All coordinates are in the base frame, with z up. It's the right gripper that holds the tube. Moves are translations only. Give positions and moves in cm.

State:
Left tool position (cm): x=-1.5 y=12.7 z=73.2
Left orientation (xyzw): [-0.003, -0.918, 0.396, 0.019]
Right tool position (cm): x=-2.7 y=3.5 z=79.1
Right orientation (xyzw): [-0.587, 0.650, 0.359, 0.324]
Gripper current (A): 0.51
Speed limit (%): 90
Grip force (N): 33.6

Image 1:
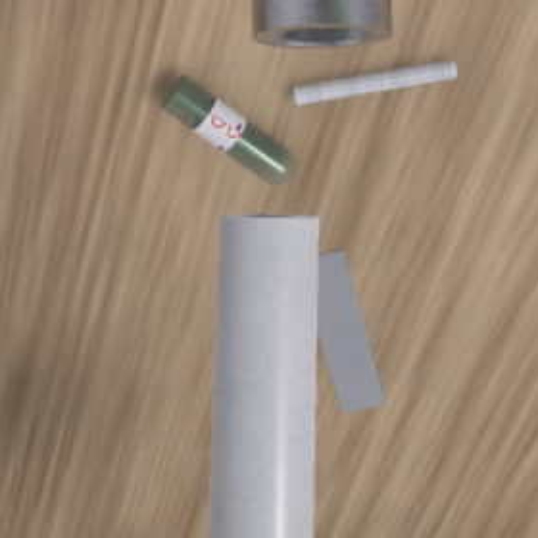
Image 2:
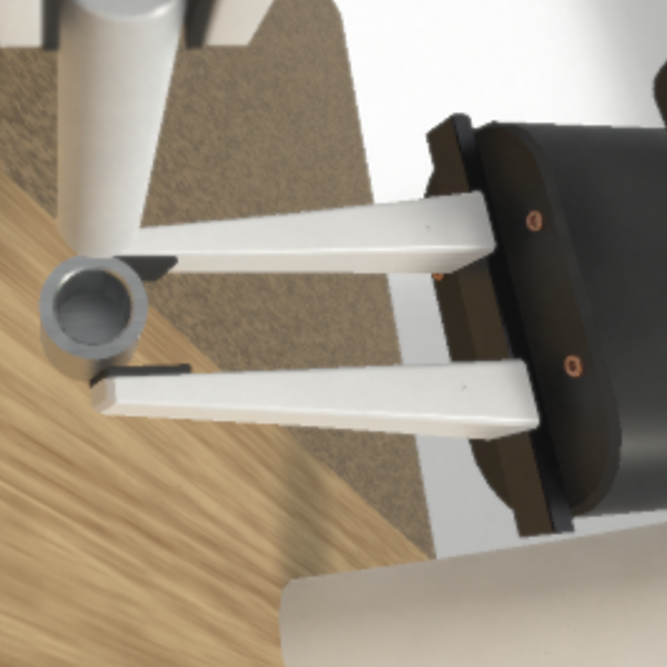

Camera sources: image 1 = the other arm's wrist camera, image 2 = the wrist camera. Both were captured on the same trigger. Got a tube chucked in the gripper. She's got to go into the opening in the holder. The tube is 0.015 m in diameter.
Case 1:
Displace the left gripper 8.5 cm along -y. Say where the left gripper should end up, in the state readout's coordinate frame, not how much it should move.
x=-1.5 y=4.2 z=73.2
